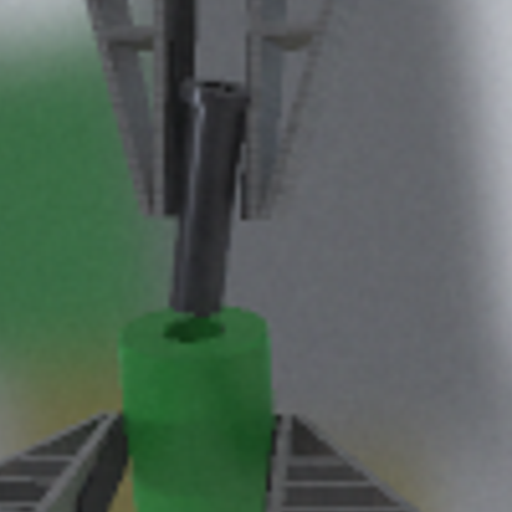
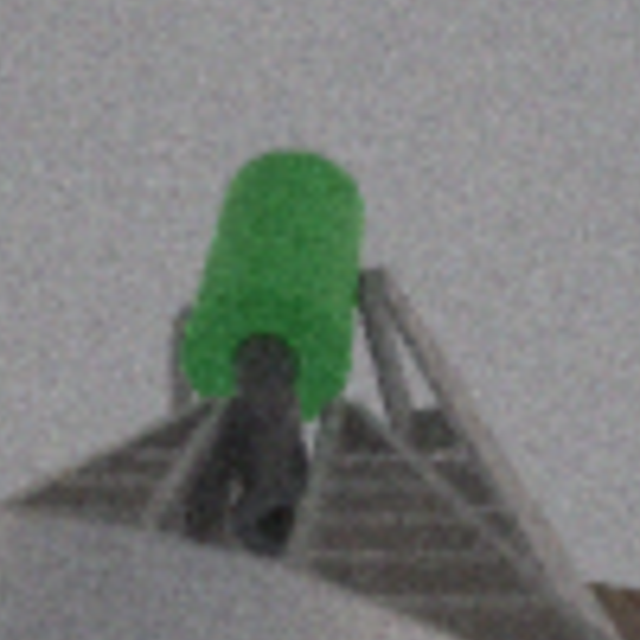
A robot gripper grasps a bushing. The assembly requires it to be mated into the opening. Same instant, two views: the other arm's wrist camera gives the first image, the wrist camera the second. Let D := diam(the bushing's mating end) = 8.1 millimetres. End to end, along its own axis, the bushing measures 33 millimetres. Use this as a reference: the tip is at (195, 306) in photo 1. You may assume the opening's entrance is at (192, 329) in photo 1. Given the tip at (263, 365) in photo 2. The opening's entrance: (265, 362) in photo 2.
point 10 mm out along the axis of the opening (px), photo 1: (188, 265)
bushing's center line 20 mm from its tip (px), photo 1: (209, 176)
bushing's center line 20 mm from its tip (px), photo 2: (273, 455)
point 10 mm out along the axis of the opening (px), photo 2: (257, 406)
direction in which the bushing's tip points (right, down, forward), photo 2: [-0.17, -0.50, 0.85]
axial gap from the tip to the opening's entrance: 0.31 cm
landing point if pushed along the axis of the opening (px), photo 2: (266, 352)
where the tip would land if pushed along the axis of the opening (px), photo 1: (197, 325)
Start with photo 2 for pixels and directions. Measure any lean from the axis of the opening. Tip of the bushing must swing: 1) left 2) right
2
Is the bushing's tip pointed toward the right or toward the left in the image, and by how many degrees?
Toward the left, 9°
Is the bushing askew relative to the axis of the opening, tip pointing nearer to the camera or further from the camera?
further
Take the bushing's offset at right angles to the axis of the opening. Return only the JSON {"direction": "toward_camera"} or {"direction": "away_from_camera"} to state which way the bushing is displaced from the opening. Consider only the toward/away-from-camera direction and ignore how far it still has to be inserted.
{"direction": "toward_camera"}
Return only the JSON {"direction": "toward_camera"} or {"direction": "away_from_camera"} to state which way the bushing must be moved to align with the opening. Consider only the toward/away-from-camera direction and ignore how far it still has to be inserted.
{"direction": "away_from_camera"}
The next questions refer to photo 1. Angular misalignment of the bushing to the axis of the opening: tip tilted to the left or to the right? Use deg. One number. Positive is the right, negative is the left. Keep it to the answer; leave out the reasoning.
-9
